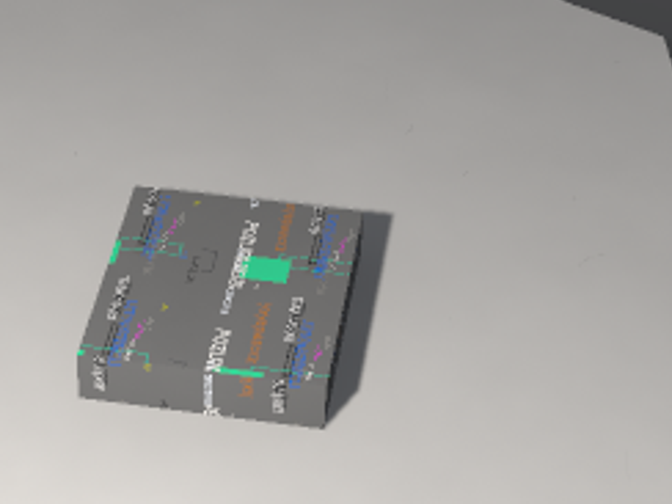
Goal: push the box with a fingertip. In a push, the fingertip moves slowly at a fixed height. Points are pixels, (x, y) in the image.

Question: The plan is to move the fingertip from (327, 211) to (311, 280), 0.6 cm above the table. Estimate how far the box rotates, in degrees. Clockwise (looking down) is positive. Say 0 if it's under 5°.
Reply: 20
